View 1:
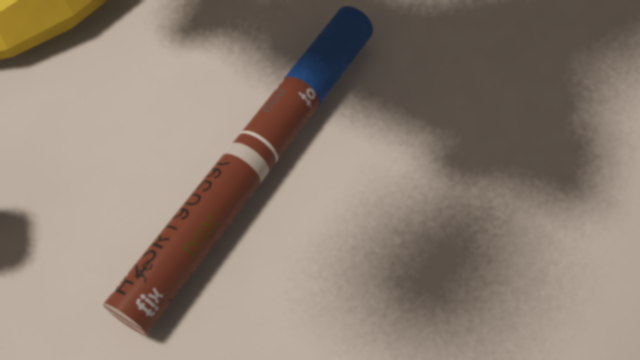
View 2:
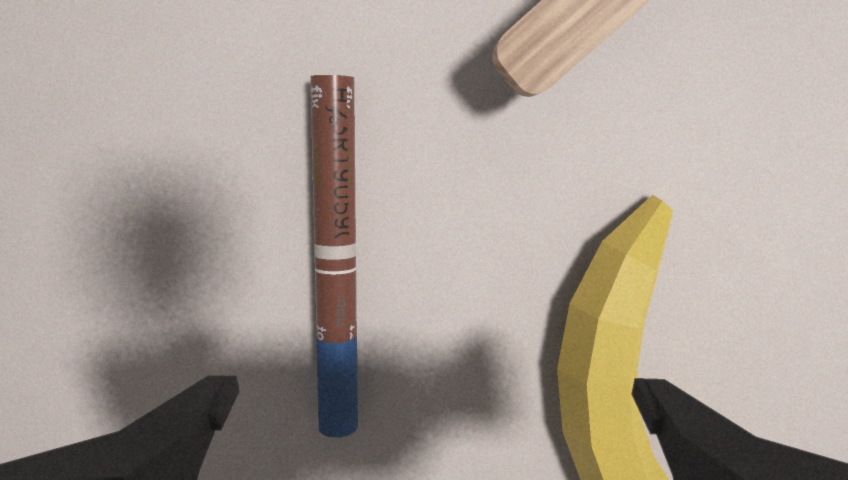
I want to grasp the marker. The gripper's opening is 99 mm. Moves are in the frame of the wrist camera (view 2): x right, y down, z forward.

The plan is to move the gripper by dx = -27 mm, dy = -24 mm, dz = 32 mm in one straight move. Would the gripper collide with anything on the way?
No
